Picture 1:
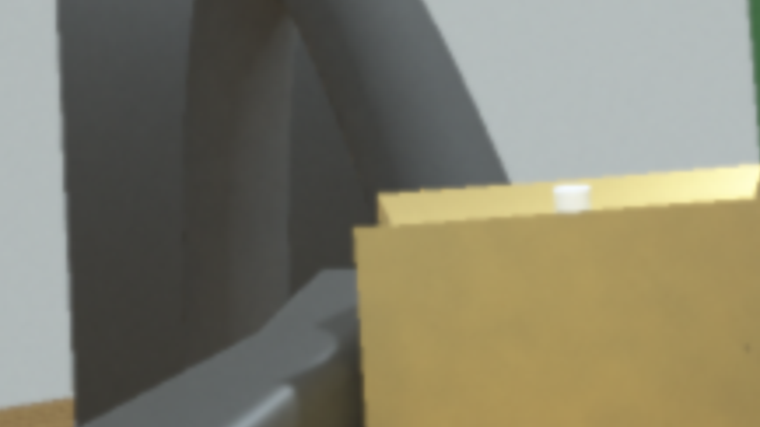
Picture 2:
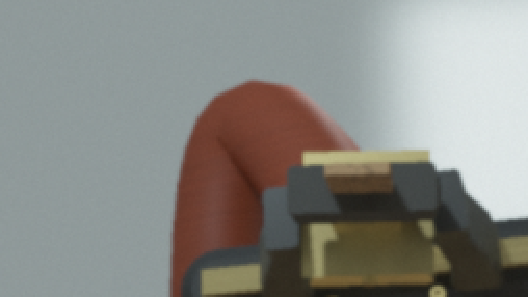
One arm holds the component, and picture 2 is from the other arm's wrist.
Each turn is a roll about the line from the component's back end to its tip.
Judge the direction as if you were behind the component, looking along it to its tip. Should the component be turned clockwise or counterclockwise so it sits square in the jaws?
clockwise
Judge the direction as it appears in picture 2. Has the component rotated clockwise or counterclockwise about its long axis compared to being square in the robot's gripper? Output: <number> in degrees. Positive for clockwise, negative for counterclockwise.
+4
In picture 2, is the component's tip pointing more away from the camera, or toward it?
toward
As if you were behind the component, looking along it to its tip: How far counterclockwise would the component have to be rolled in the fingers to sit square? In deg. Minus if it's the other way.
-4
